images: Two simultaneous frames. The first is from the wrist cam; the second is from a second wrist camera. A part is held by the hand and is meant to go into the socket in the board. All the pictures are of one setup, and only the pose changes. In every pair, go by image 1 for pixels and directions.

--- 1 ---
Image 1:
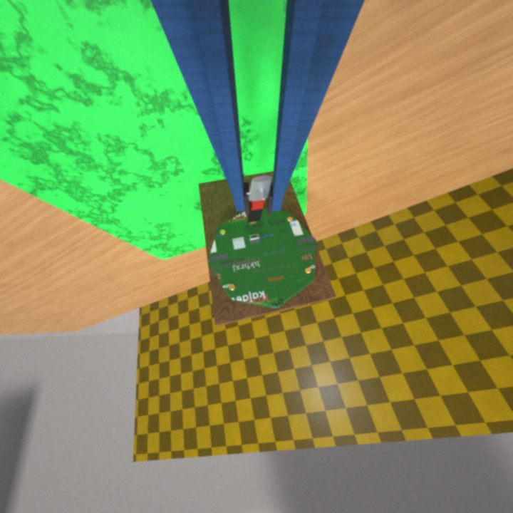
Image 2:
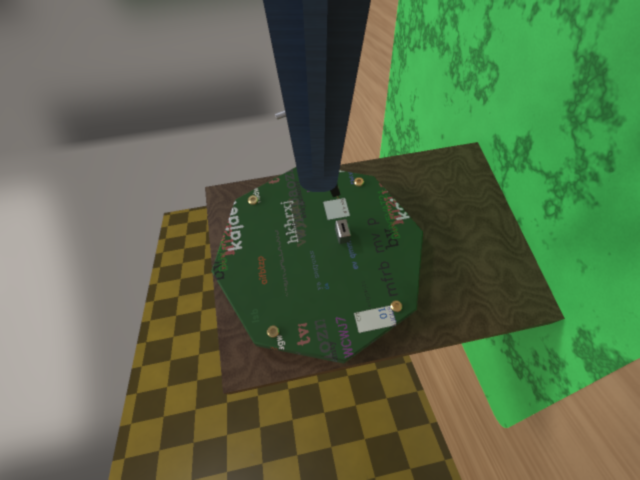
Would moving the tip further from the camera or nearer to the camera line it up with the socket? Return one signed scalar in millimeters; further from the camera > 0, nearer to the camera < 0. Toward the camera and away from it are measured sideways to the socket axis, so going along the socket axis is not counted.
4.0
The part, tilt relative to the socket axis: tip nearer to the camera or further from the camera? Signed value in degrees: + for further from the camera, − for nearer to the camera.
14
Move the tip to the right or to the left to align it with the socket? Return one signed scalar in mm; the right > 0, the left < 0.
0.5
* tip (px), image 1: (252, 223)
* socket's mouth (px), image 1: (254, 236)
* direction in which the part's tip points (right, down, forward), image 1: [-0.10, 0.21, 0.97]

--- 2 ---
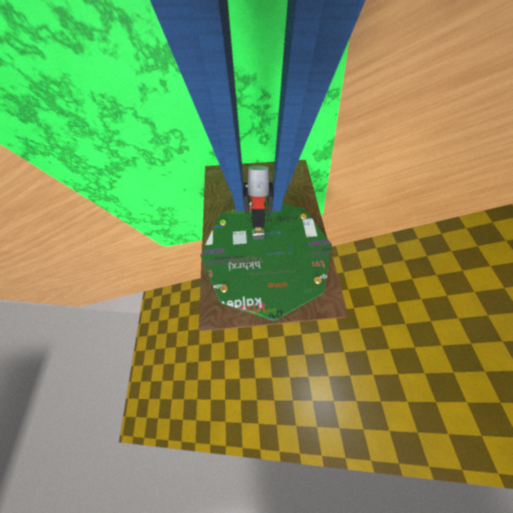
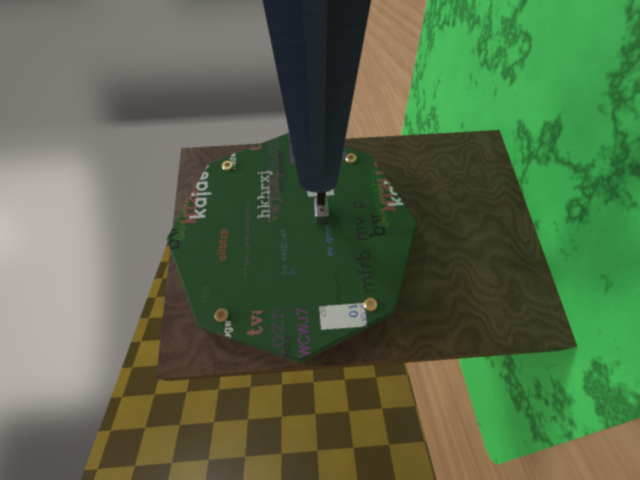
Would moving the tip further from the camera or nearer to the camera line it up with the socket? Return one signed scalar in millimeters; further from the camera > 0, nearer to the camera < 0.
-0.1
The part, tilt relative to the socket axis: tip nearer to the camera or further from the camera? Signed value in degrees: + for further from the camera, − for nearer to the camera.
1
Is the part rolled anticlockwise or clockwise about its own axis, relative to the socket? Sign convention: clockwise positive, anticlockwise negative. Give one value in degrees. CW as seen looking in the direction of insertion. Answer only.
5
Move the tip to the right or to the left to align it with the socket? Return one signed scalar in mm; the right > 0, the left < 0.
-0.1
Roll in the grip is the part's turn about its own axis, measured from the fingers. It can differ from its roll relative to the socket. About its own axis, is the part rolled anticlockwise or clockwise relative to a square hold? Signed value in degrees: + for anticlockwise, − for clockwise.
0
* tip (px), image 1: (258, 230)
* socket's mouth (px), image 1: (258, 231)
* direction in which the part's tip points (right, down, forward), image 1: [0.00, 0.41, 0.91]
